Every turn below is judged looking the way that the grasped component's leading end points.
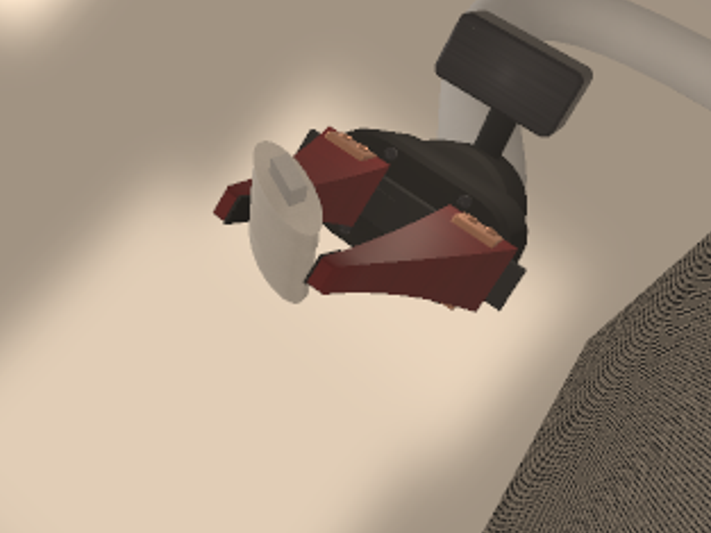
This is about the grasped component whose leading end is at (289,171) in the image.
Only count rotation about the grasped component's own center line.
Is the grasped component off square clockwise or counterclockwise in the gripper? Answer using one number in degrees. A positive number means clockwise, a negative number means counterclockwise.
-25
